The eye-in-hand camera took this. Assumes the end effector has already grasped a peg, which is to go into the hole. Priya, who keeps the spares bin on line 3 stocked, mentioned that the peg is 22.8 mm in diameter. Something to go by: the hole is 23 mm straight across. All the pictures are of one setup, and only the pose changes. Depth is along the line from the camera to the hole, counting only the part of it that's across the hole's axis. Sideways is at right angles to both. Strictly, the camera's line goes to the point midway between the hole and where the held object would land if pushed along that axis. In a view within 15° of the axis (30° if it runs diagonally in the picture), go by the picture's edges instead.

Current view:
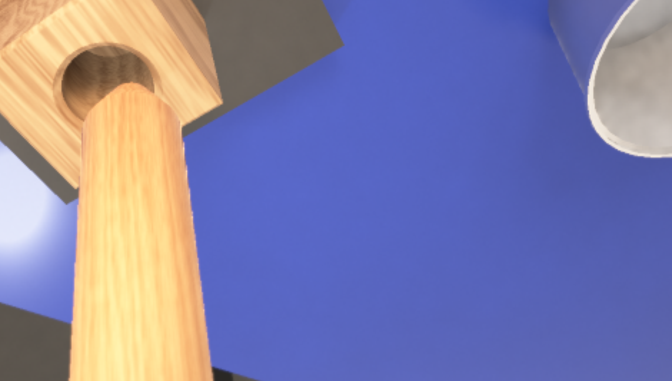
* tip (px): [130, 101]
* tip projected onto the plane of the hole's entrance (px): [130, 92]

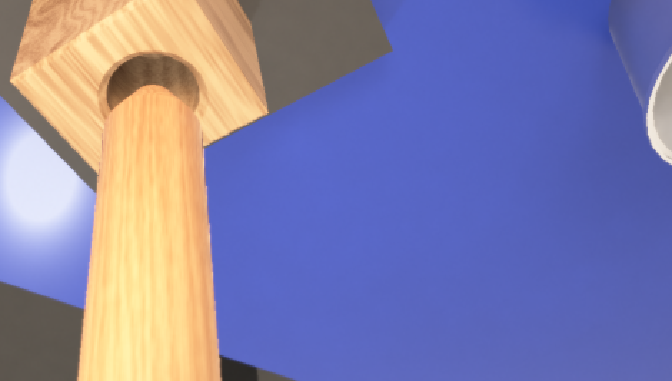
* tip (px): [153, 103]
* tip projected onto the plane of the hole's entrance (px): [153, 100]

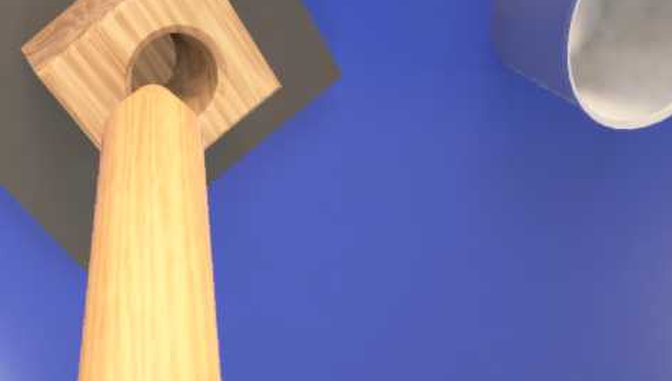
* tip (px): [153, 103]
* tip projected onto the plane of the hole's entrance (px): [148, 99]

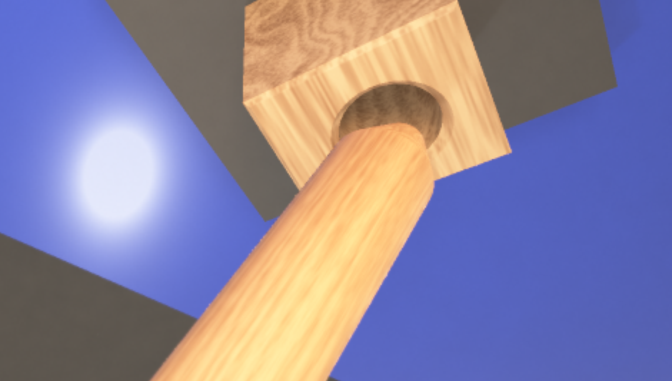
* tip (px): [401, 142]
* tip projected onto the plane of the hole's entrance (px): [399, 134]

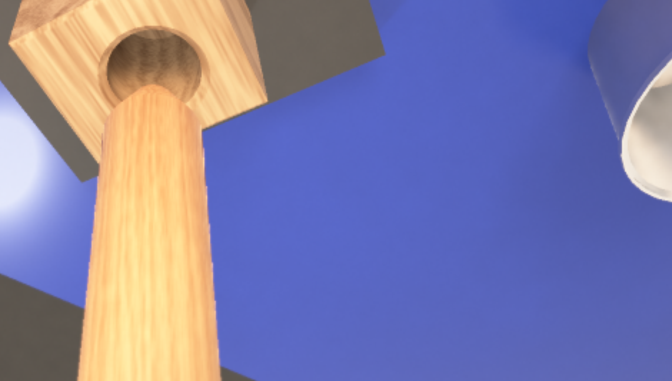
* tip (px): [153, 103]
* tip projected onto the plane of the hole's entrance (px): [153, 98]

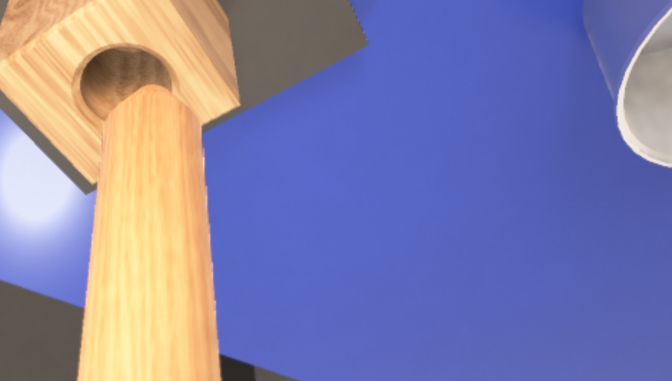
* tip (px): [153, 103]
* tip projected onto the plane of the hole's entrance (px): [153, 93]

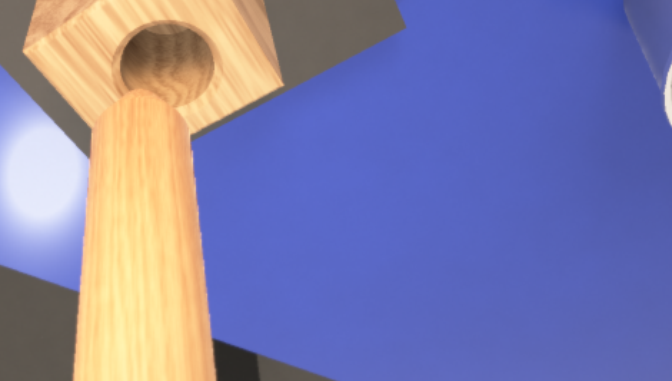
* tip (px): [140, 107]
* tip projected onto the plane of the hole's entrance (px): [140, 97]

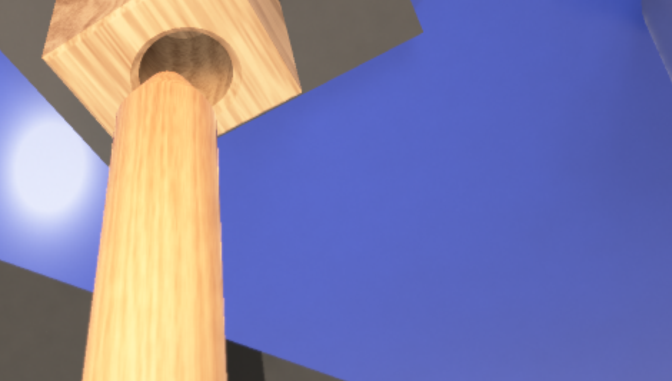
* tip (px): [167, 89]
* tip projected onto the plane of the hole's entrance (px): [167, 82]
